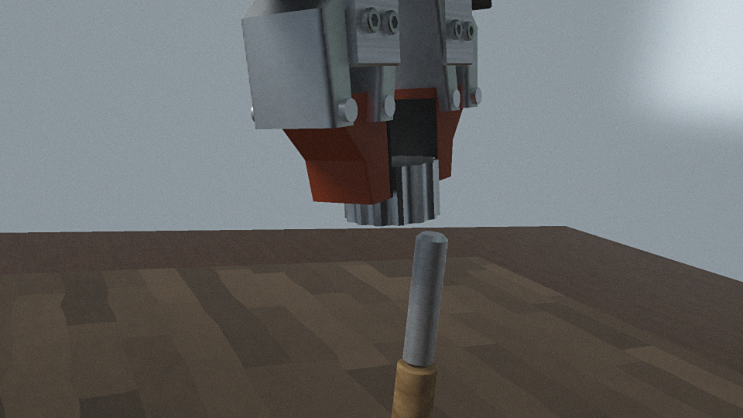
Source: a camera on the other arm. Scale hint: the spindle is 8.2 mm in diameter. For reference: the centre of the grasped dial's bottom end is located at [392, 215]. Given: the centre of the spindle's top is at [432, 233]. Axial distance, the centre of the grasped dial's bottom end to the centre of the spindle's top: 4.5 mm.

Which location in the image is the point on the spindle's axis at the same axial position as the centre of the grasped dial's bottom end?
[434, 216]

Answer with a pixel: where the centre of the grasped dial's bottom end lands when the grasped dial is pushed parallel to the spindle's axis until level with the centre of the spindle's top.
[390, 233]

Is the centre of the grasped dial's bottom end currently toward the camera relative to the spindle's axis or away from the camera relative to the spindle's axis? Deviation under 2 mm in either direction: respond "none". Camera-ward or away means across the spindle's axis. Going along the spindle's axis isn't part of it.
toward

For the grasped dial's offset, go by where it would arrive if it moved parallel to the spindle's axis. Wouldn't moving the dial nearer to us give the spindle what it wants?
No

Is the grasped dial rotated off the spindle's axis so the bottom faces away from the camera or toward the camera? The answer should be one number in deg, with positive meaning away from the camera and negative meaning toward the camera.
1

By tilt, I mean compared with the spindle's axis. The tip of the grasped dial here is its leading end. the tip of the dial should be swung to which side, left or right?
left

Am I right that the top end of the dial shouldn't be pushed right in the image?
No
